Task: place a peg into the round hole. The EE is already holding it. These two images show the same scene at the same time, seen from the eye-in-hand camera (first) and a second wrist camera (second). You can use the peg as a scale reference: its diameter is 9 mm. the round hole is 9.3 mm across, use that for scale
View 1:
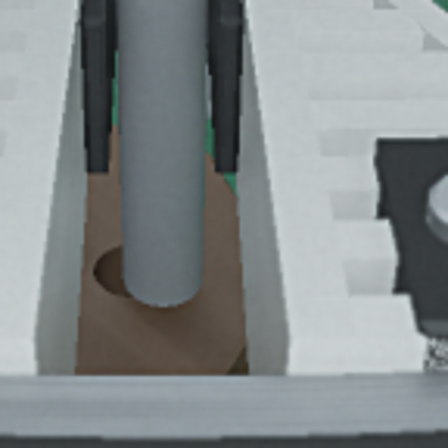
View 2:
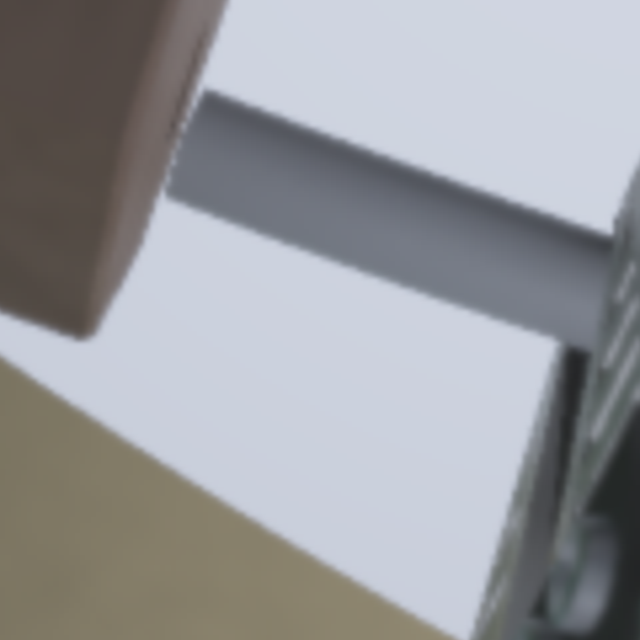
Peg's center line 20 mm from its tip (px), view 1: (162, 141)

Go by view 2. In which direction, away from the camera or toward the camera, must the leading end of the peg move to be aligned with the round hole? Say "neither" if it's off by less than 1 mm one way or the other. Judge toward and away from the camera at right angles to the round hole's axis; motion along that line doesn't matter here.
neither
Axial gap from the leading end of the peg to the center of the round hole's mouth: 1.3 mm
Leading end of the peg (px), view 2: (186, 142)
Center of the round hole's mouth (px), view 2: (187, 82)
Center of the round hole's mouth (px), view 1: (133, 270)
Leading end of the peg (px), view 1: (163, 277)
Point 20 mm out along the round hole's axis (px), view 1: (131, 128)

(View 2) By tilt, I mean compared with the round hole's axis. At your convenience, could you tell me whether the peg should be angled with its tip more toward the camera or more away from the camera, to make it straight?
Toward

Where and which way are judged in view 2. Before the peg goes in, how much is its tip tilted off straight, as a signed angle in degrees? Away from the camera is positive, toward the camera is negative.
+3°
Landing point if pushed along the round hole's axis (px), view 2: (169, 137)
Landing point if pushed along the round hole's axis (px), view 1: (163, 285)
